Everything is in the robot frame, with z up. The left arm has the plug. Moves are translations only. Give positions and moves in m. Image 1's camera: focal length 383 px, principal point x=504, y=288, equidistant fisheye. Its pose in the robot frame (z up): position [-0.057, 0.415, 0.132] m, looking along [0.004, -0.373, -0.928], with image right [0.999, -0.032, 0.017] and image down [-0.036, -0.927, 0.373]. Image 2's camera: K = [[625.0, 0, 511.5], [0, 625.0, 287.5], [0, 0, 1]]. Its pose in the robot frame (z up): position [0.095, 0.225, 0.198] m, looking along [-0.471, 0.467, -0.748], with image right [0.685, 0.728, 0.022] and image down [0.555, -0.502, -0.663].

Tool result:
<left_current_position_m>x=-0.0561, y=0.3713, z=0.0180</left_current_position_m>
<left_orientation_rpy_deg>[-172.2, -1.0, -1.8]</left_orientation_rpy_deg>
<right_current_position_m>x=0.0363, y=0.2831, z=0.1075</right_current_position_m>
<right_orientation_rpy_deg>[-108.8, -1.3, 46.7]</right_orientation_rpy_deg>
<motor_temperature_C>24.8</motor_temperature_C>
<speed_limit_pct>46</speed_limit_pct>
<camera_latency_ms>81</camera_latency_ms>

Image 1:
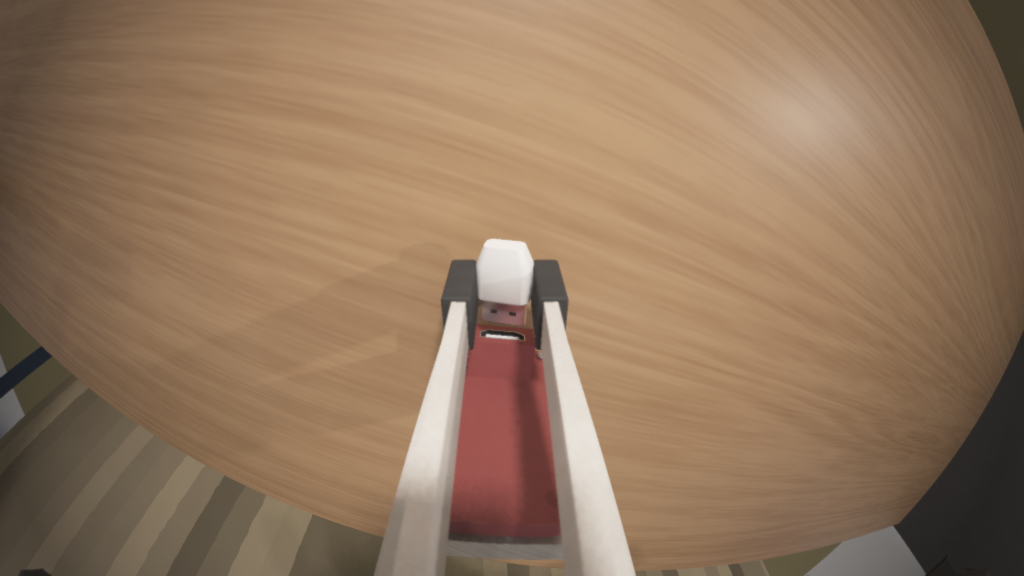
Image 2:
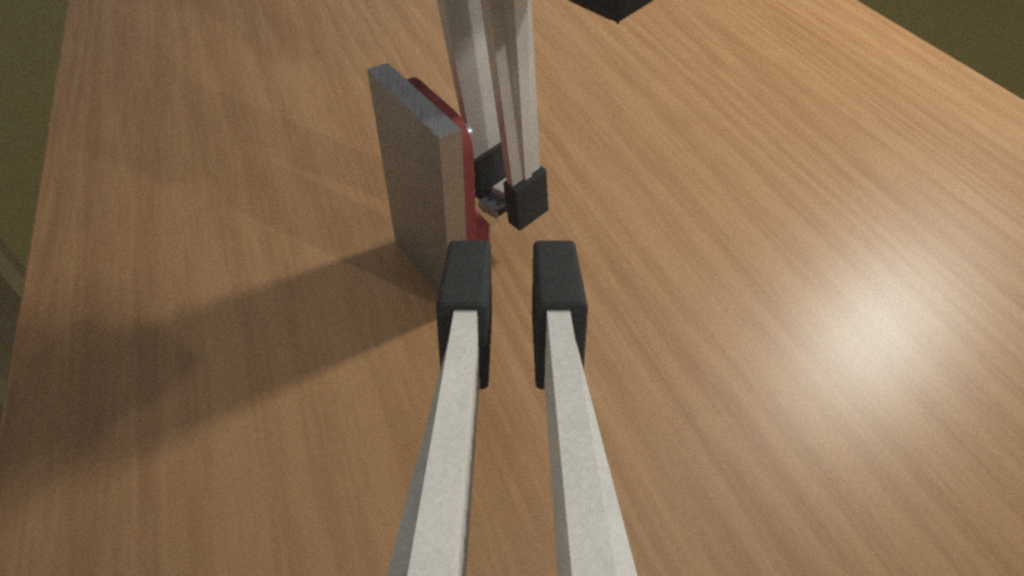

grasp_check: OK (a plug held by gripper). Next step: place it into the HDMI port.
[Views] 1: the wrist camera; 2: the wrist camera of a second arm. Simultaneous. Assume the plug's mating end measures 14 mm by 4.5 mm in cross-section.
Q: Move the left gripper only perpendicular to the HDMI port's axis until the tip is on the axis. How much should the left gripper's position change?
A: x=-0.0001, y=0.0000, z=-0.0016
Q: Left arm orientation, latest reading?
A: [-172.2, -1.0, -1.8]
